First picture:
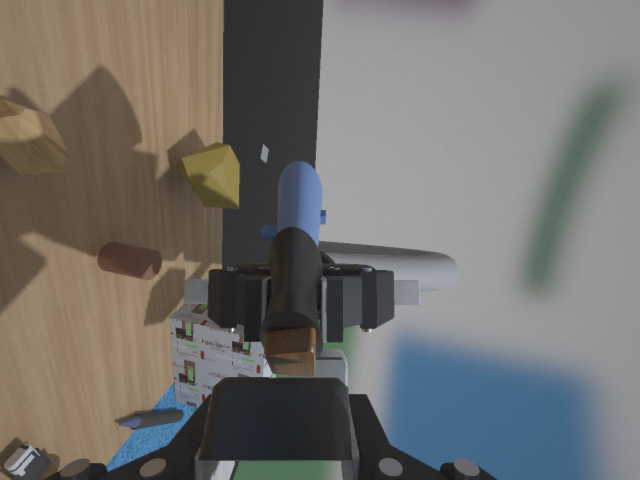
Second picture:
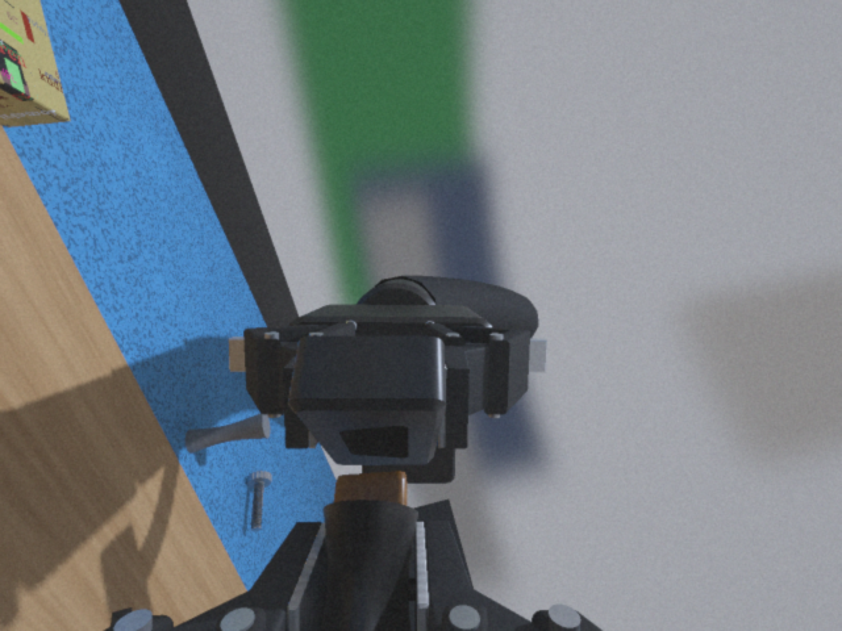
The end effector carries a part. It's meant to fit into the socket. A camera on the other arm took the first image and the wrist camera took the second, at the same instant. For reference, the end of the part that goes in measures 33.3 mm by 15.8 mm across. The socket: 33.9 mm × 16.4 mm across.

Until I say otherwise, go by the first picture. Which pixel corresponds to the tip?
(291, 365)

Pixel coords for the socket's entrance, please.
(289, 397)

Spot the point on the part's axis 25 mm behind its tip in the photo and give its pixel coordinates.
(295, 297)

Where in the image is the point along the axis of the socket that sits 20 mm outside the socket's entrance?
(293, 334)

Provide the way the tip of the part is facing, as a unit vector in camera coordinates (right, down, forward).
[0.00, 0.80, -0.60]

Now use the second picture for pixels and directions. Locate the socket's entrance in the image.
(377, 444)

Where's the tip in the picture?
(375, 483)

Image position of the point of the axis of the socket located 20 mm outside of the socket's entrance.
(372, 532)

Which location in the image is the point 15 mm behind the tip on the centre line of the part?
(371, 554)

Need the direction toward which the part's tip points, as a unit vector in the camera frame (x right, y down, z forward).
[-0.01, -0.85, 0.52]

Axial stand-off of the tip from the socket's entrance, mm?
9.4 mm

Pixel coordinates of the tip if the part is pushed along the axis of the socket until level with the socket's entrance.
(377, 444)

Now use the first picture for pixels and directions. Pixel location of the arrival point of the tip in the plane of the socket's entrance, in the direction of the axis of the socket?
(289, 397)

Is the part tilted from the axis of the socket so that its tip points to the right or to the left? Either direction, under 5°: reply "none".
none

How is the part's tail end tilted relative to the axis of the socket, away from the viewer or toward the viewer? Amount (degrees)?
0°
